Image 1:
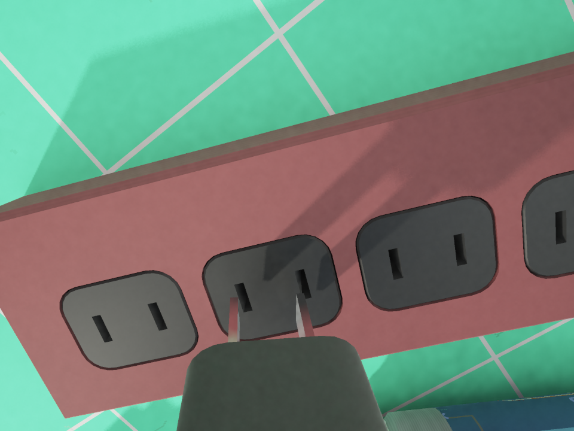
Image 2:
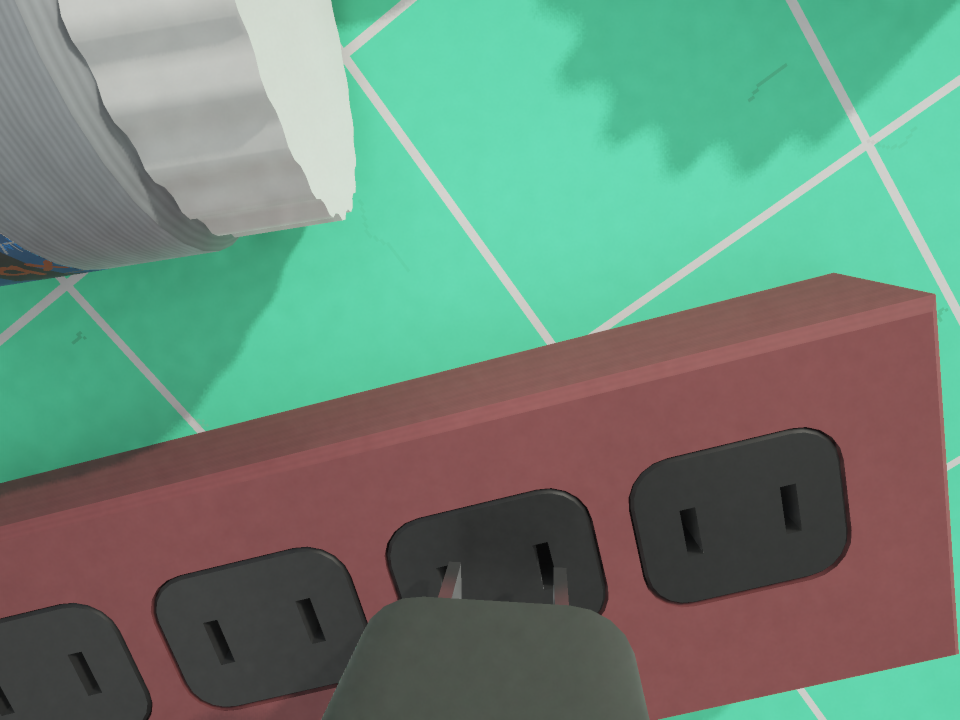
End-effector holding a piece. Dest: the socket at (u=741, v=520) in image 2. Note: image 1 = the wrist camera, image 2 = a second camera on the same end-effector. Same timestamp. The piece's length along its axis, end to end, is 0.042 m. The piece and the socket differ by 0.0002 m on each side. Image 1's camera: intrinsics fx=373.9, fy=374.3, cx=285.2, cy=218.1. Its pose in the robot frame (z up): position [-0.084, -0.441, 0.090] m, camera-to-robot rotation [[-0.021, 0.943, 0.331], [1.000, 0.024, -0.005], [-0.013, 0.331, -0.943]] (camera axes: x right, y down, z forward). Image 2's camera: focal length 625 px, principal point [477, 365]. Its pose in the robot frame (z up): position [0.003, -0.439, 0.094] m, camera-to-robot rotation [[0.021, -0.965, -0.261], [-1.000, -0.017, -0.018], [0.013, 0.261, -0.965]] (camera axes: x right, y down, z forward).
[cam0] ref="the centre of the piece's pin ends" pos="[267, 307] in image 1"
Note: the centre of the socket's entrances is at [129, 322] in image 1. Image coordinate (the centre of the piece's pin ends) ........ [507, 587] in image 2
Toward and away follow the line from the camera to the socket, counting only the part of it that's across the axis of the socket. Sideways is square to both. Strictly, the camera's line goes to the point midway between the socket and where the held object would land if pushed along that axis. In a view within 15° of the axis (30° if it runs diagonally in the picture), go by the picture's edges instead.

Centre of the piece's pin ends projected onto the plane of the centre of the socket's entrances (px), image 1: [268, 296]
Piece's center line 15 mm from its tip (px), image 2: [498, 666]

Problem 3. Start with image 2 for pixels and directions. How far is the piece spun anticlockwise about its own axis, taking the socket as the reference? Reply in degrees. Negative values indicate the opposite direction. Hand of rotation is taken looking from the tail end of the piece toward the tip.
-14

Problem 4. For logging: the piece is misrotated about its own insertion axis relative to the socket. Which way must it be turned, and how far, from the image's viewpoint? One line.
counterclockwise 14 degrees
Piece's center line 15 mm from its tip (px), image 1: [273, 365]
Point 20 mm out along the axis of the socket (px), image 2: [828, 625]

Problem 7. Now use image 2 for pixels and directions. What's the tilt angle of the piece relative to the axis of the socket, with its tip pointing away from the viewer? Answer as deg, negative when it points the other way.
7

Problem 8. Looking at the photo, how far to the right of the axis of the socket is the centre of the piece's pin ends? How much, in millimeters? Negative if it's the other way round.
-29.9

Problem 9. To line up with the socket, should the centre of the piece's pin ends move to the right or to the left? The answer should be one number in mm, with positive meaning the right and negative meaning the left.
29.9
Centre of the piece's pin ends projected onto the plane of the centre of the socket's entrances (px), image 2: [505, 568]
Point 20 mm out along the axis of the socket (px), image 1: [80, 395]

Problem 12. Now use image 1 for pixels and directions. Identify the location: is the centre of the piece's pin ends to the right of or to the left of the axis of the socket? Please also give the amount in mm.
24.6 mm right

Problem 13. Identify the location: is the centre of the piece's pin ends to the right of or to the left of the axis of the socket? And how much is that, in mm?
24.6 mm right

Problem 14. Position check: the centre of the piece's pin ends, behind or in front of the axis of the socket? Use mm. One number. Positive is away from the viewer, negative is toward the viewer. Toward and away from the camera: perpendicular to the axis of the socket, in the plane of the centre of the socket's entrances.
-18.0
